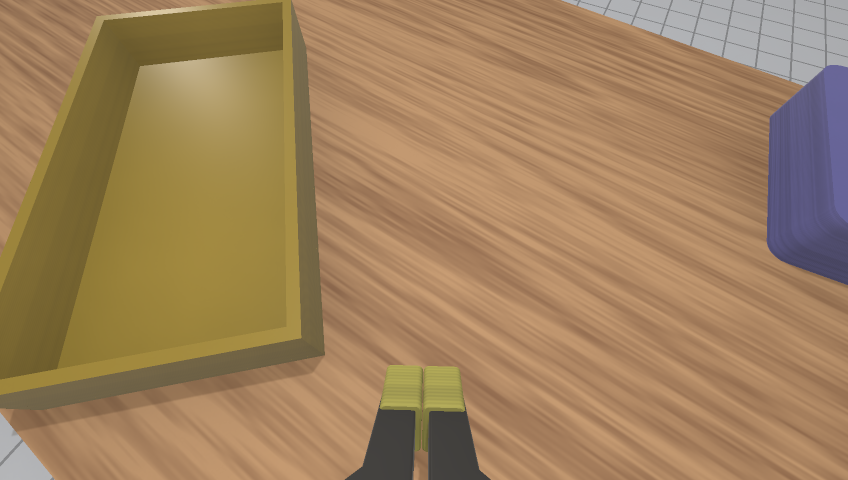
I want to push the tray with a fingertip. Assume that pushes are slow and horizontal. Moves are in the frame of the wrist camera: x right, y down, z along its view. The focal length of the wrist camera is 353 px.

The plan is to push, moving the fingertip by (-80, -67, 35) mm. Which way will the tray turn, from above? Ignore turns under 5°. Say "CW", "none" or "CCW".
CW

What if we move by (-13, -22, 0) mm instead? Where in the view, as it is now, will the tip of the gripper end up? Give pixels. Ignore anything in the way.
(379, 312)
